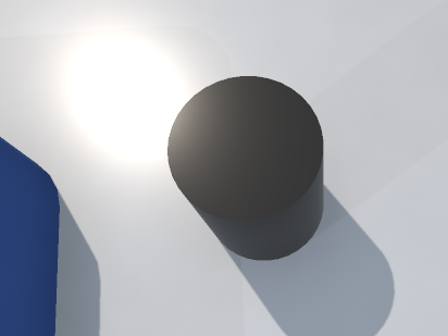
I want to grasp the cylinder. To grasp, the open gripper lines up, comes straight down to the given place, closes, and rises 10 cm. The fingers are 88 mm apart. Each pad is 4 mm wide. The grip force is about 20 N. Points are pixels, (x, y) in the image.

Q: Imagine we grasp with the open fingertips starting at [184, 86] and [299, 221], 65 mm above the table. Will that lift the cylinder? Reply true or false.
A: true
